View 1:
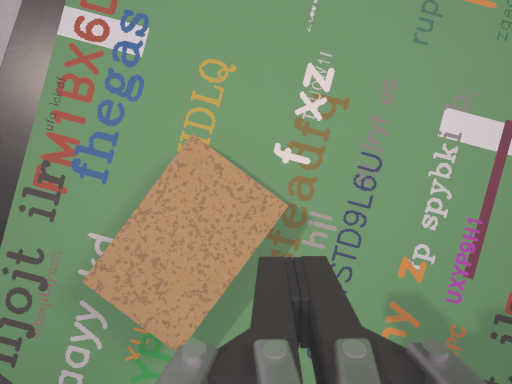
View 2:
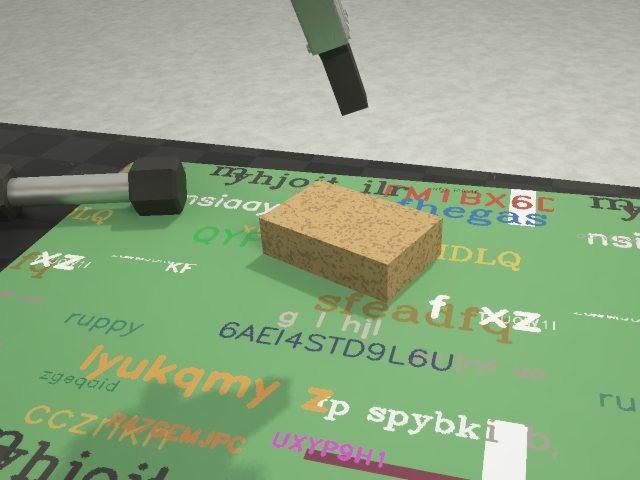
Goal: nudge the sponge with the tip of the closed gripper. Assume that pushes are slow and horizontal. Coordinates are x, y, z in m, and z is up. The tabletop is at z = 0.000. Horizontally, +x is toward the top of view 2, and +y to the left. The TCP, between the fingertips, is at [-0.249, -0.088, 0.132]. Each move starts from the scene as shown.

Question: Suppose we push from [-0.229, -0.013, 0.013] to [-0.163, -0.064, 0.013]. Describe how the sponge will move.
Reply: It slides, and turns clockwise by about 40° (seen from above).

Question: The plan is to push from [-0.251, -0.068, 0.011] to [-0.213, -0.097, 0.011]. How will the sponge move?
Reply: It slides, and turns counterclockwise by about 25° (seen from above).

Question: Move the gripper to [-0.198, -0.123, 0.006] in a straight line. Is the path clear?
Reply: No.
